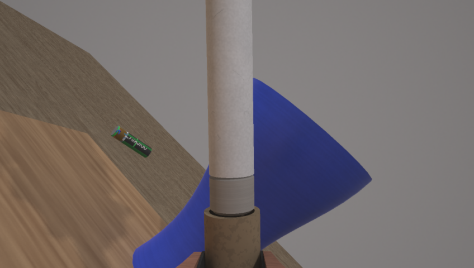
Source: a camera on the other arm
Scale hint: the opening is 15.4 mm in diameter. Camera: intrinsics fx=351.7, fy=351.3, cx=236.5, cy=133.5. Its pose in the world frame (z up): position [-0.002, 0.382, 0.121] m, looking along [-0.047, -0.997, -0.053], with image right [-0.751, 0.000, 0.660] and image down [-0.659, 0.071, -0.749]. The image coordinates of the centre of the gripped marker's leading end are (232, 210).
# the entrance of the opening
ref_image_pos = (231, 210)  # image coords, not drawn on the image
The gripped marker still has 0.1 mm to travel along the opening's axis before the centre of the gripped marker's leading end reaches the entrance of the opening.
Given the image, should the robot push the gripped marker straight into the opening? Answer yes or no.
Yes. It's lined up and straight, so guide it straight in.
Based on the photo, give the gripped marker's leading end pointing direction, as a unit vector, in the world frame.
[-0.67, 0.00, -0.74]
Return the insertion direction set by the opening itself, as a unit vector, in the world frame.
[-0.67, 0.00, -0.74]
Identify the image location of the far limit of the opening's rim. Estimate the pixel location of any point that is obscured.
(231, 204)
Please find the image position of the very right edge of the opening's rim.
(254, 210)
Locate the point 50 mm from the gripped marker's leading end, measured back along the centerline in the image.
(229, 59)
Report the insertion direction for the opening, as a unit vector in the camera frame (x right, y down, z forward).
[0.02, 1.00, 0.07]
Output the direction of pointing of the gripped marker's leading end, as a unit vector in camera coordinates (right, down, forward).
[0.02, 1.00, 0.07]
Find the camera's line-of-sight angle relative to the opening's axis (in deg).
74°
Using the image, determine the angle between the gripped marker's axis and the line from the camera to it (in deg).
74°
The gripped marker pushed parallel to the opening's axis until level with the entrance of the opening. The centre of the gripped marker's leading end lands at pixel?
(232, 210)
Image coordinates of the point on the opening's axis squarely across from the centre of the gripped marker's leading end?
(231, 210)
